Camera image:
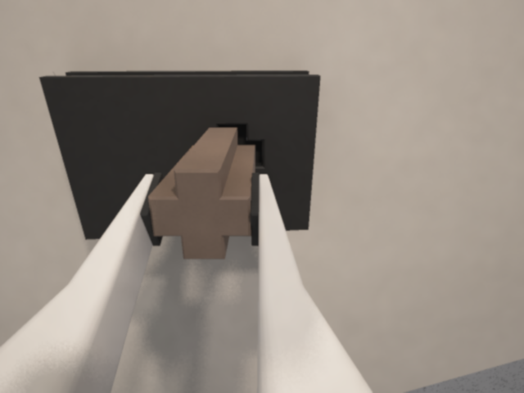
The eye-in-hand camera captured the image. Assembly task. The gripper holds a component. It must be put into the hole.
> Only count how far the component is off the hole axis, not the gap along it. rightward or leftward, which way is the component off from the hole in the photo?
leftward
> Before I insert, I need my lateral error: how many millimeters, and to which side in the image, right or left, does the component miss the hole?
4.1 mm, left
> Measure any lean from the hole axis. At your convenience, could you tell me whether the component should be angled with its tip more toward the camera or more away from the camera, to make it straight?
Toward
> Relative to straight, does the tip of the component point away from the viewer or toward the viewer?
away
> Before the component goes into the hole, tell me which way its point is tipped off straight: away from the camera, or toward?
Away
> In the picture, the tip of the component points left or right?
right
